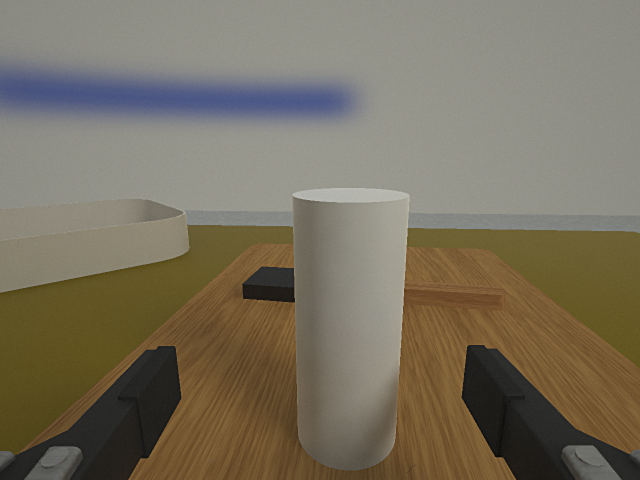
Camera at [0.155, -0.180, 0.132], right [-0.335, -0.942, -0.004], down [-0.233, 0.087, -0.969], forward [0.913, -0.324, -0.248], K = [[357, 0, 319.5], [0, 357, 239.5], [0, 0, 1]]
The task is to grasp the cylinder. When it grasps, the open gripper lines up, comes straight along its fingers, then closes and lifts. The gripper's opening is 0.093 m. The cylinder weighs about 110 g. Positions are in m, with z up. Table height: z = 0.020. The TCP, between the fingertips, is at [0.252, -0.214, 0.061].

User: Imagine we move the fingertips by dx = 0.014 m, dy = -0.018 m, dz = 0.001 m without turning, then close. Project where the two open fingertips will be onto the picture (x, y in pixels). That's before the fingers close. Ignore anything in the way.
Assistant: [230, 338] and [477, 337]

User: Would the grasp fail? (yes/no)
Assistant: no

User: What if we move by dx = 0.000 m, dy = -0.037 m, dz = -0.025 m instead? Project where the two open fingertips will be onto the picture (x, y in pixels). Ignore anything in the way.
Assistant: [290, 411] and [536, 410]

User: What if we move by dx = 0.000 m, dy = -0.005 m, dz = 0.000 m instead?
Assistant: [196, 369] and [476, 368]

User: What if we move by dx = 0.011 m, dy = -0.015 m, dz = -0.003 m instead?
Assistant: [224, 355] and [475, 354]
